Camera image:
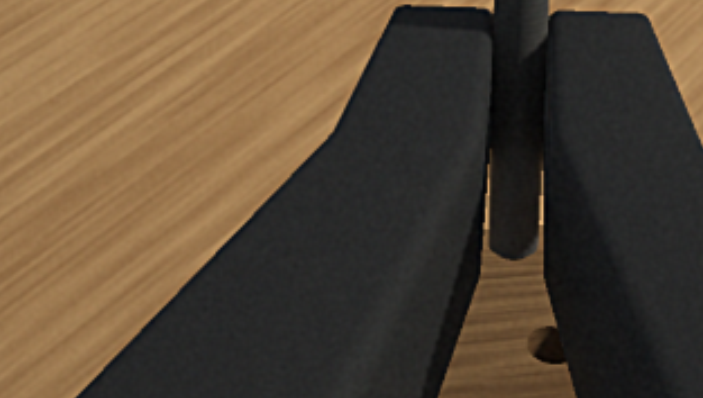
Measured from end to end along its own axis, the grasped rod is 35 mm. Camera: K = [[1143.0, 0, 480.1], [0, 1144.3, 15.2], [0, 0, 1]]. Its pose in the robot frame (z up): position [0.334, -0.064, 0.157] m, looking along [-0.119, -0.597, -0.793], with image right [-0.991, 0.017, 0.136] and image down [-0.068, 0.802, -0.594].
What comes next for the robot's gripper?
Tilt the grasped rod's rear end 2.6° to the right and 3.2° nearer to the camera, pivoting on its tip. Move the grasped rod 5.1 mm to the right and 1.0 mm further from the camera. Then guide it straight in.
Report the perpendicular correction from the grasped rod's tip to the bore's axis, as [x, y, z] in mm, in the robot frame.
[-5.2, -0.2, 0.2]
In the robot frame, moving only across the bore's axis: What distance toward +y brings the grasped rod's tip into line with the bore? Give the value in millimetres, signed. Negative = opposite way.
-0.2
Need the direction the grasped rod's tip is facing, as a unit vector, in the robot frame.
[-0.09, 0.50, -0.86]
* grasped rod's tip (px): (512, 250)
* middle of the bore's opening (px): (553, 344)
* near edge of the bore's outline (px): (551, 364)
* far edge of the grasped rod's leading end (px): (514, 240)
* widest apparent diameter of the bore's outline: 54 px
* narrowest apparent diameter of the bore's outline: 37 px
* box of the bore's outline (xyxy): [526, 326, 579, 364]
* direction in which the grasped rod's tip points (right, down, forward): [-0.02, 0.92, 0.39]
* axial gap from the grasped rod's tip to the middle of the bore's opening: 12.8 mm
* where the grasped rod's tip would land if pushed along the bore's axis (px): (504, 345)
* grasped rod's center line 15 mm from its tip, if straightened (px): (523, 125)
